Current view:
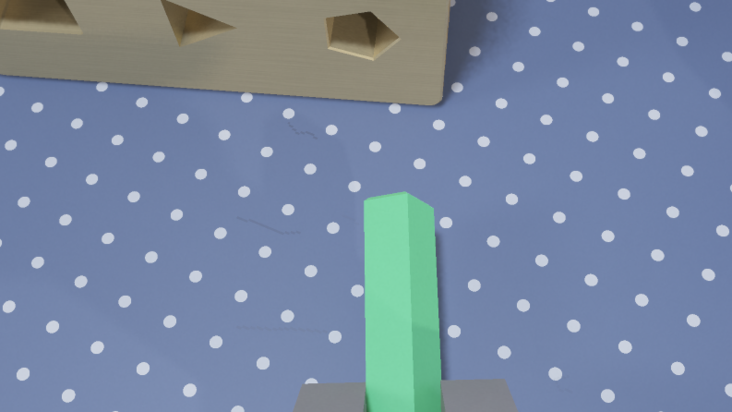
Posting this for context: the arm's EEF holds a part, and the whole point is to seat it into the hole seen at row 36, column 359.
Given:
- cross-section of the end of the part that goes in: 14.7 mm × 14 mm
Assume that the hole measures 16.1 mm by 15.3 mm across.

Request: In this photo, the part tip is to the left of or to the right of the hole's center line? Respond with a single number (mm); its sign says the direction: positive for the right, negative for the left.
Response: +11.7

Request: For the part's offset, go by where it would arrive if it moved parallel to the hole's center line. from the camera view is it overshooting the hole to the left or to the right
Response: to the right

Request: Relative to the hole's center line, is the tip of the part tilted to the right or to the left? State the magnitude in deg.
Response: left, 6.8°

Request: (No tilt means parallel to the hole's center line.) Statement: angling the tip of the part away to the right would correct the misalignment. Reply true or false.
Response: true

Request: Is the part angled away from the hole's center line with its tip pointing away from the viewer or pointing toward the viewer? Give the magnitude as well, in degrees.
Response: toward, 0.1°

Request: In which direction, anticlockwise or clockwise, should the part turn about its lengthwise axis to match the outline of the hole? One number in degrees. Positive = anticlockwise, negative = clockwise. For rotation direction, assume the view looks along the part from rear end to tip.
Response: 0.0

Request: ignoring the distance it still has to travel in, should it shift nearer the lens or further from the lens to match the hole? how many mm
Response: nearer the lens, 6.9 mm

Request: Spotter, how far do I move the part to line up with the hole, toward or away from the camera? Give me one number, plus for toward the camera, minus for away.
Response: +6.9 mm

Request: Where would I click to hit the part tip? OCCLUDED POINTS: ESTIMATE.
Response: (395, 204)

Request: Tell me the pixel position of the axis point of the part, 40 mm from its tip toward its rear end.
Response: (400, 399)

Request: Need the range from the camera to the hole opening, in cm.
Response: 18.7 cm

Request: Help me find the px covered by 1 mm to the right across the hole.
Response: 4.7

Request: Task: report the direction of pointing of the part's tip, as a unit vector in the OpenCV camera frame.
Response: [-0.02, -0.92, 0.38]

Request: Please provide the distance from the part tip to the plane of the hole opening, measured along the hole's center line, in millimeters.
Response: 35.2 mm

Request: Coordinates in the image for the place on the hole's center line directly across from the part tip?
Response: (339, 182)

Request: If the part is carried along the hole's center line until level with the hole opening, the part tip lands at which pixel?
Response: (410, 61)
